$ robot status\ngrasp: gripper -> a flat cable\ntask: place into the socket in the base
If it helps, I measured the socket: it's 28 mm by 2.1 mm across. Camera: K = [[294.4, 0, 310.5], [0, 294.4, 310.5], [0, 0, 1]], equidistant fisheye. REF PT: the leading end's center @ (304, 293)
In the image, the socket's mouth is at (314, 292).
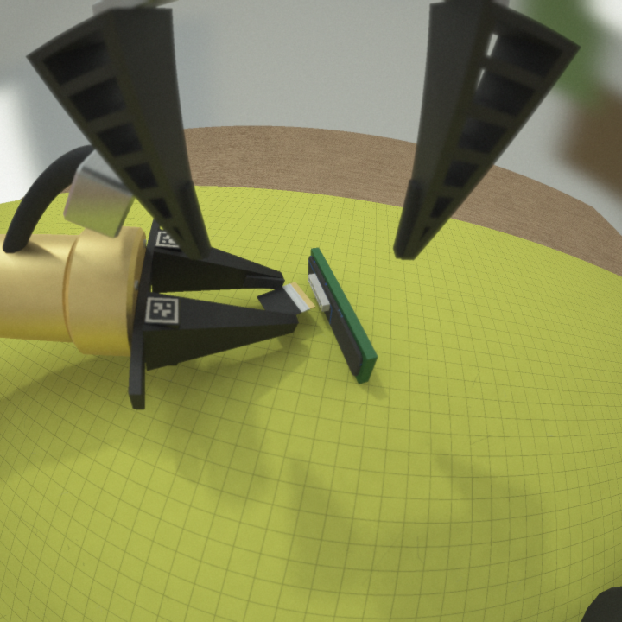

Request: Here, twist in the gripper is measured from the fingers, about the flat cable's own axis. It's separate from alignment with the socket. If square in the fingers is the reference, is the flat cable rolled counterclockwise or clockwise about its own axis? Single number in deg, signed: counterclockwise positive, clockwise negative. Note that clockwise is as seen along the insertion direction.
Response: +2

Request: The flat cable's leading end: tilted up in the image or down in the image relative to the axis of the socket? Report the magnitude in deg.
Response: up, 11°

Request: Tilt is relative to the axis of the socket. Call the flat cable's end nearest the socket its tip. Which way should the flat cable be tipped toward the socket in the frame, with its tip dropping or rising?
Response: dropping

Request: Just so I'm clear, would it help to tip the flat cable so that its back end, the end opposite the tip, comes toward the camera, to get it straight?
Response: No

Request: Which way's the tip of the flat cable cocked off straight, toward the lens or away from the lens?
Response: Away

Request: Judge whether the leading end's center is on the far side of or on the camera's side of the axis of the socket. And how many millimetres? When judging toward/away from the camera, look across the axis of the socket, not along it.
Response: Can't tell exactly from this view: probably between 8.0 mm to the camera's side and 3.0 mm to the far side. A closer look or another angle would help.

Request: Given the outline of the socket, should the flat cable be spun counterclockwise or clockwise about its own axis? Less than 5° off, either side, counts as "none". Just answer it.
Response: none
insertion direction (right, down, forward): [0.96, -0.18, 0.23]
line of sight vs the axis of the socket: 75°
